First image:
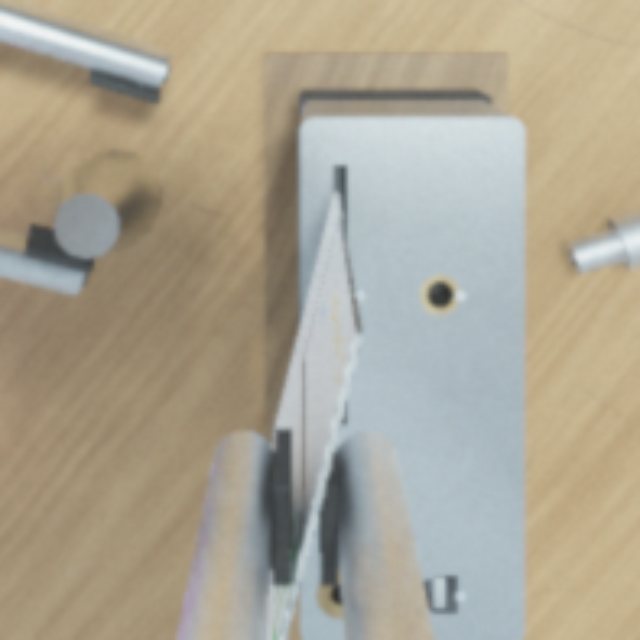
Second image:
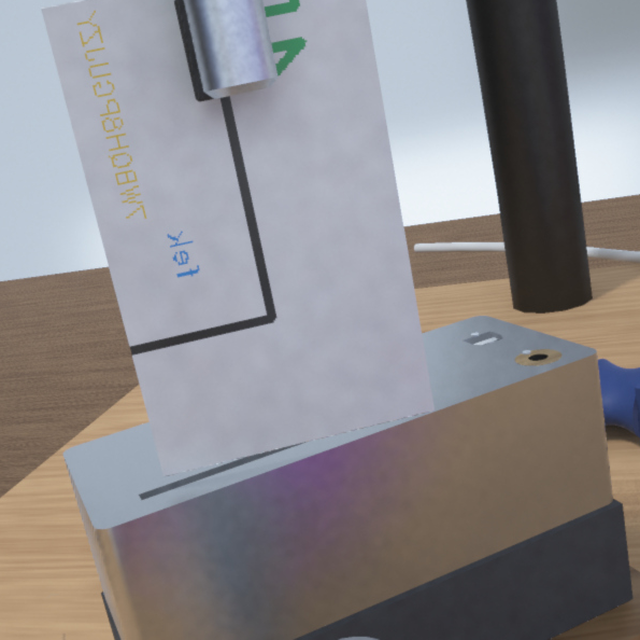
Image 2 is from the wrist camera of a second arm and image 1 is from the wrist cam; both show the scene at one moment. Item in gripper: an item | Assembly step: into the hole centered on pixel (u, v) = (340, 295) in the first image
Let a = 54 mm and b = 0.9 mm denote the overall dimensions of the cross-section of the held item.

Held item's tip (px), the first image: (305, 315)
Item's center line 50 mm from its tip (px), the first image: (305, 419)
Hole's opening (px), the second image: (274, 450)
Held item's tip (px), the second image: (300, 442)
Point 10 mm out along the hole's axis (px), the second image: (264, 404)
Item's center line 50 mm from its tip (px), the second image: (246, 188)
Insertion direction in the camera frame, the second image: [0.19, 0.94, 0.27]
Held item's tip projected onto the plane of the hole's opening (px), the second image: (303, 456)
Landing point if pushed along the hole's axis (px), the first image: (305, 310)

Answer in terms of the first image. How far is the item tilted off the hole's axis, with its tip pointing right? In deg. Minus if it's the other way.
0

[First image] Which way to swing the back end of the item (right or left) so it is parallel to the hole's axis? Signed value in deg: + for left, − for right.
0

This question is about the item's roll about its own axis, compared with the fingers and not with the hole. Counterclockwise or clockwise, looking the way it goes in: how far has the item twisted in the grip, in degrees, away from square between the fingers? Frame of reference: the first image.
clockwise, 14 degrees

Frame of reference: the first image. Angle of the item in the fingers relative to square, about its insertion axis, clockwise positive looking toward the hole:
+14°

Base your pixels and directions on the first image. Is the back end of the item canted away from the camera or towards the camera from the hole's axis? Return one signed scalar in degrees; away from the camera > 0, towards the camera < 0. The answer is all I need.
0

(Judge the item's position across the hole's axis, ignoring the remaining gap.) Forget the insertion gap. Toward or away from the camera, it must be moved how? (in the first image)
Toward the camera

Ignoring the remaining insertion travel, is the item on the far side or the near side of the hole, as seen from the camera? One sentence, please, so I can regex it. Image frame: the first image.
It is on the far side.

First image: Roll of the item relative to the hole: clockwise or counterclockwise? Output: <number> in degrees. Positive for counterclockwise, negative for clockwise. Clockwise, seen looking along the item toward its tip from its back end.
-14

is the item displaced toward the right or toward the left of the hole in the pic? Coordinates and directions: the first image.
toward the left

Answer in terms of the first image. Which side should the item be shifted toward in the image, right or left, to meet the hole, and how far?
Right, 7.6 mm

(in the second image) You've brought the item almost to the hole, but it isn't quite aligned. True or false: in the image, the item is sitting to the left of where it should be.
False

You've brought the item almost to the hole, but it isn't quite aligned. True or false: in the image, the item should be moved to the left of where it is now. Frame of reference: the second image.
True
